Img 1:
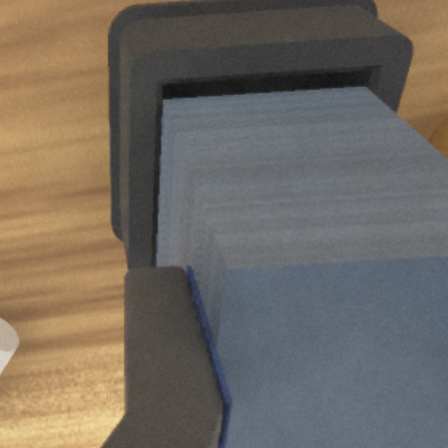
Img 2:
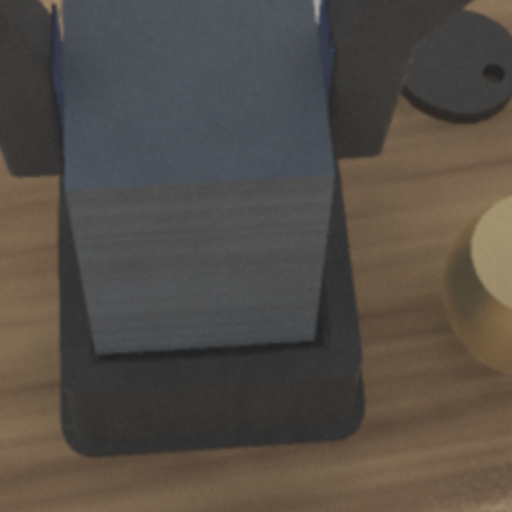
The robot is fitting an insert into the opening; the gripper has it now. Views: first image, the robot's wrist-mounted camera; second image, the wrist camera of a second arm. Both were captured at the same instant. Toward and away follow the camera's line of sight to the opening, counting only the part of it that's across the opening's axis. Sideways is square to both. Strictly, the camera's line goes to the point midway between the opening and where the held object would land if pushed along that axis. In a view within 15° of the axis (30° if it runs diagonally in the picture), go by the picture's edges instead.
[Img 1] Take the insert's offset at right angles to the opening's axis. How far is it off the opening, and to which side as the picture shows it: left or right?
1 mm to the left
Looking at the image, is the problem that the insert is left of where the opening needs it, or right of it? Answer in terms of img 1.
It's left of it.
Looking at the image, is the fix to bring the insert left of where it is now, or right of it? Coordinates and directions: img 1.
The fix is to bring it right.
